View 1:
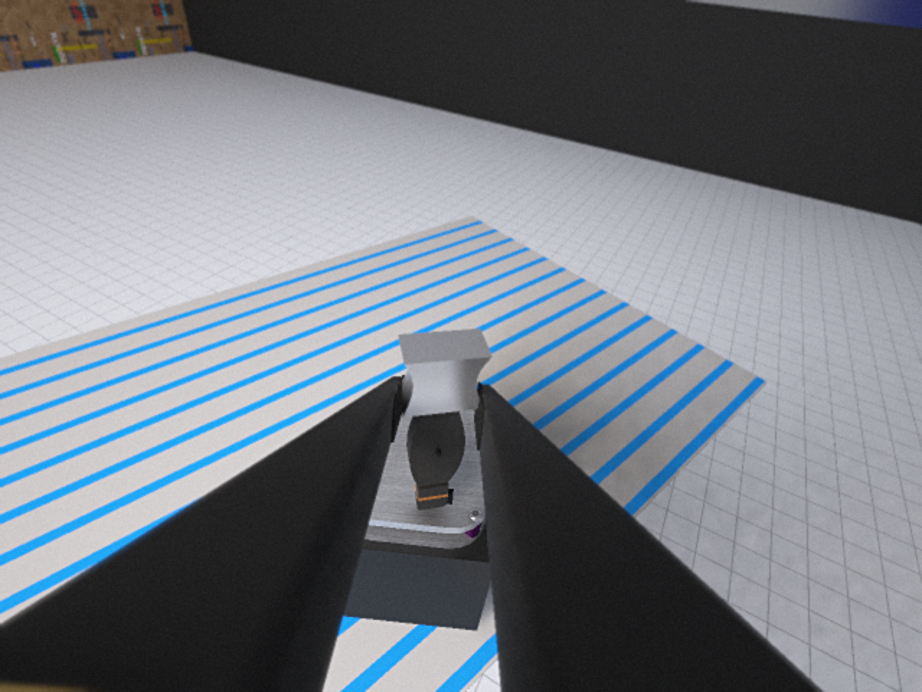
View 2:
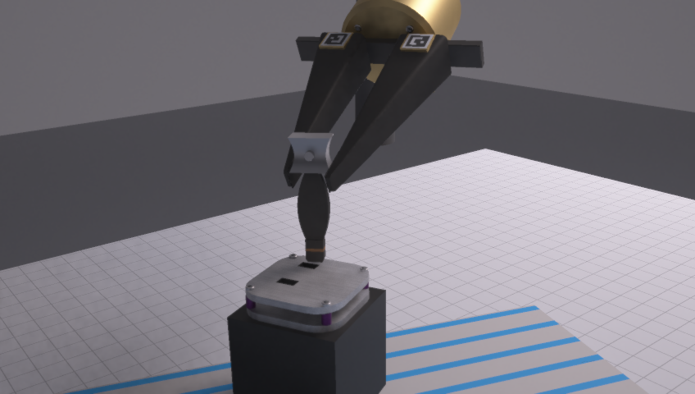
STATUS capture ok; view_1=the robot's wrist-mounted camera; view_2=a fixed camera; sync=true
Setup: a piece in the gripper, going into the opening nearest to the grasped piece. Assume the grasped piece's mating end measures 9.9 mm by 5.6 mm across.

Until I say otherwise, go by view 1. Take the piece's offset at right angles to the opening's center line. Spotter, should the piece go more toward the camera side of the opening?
No
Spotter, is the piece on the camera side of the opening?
Yes
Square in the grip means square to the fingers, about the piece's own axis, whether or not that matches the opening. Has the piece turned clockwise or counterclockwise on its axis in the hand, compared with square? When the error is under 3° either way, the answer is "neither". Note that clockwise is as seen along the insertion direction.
Counterclockwise
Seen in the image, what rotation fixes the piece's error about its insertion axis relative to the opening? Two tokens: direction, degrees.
clockwise 17
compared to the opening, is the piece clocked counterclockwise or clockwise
counterclockwise
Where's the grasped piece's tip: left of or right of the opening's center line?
Left
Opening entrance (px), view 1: (438, 495)
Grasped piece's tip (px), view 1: (430, 502)
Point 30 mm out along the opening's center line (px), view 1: (443, 439)
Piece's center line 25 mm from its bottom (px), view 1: (434, 456)
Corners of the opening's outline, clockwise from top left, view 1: (424, 485), (453, 488), (452, 504), (422, 501)
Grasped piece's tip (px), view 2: (315, 260)
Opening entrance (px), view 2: (308, 265)
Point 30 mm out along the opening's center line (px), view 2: (306, 213)
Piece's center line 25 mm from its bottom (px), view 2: (314, 217)
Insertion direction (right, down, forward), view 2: [0.02, 0.95, 0.32]
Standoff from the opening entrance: 1.6 mm
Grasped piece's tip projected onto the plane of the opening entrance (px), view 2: (316, 263)
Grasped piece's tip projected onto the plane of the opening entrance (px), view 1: (430, 505)
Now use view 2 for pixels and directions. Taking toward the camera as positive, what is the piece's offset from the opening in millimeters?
-2.5 mm
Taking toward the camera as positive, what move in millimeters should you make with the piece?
2.5 mm
